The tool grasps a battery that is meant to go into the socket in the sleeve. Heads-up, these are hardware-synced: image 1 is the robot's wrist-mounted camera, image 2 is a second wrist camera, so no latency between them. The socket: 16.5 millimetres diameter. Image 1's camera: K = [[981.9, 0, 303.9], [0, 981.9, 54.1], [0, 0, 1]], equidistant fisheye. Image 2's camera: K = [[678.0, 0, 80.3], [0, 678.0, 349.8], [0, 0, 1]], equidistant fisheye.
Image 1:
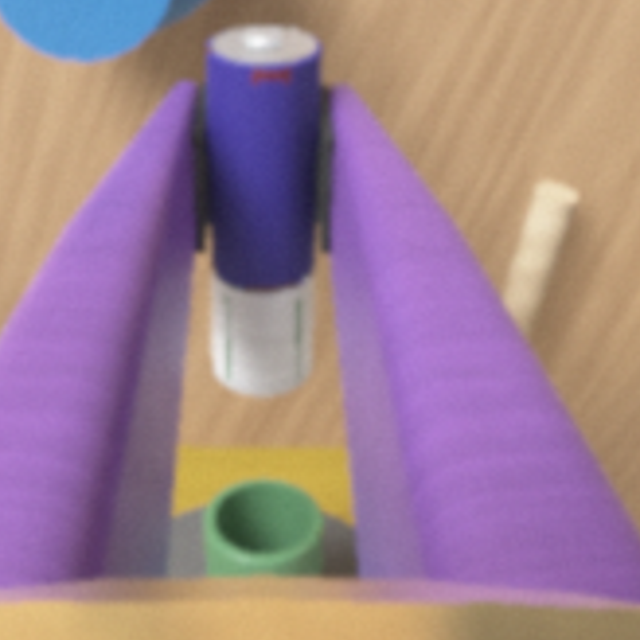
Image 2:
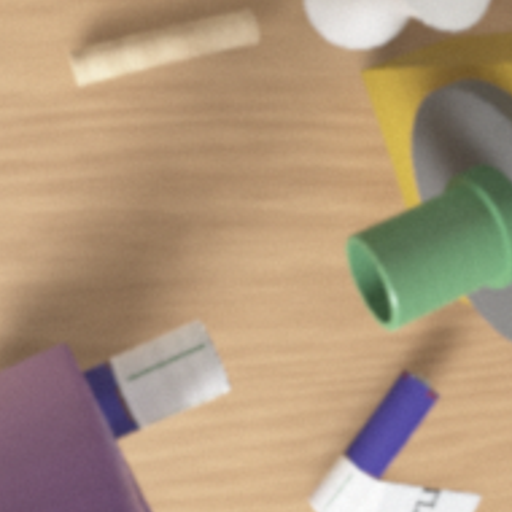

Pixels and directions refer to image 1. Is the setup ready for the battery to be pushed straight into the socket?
Yes. It's lined up and straight, so push it straight in.

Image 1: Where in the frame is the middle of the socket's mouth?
(263, 518)

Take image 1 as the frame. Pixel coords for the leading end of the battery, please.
(262, 366)

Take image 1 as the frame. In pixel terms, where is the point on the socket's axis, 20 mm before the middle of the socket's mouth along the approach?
(263, 430)

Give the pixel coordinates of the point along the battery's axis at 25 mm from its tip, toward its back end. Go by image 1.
(263, 220)

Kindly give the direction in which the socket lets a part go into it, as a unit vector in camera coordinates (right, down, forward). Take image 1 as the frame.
[-0.02, 0.94, 0.34]

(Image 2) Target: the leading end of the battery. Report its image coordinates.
(215, 354)

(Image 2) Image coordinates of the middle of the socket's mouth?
(369, 283)

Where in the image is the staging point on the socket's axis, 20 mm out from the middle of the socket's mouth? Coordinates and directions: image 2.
(276, 327)

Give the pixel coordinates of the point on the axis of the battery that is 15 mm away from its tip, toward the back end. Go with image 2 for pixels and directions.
(141, 387)

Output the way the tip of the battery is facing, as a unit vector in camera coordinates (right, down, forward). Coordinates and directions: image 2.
[0.90, -0.41, -0.11]

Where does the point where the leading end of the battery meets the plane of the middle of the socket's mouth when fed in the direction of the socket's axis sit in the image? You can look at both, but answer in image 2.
(368, 283)

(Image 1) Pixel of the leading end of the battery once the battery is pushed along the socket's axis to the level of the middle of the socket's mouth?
(263, 515)
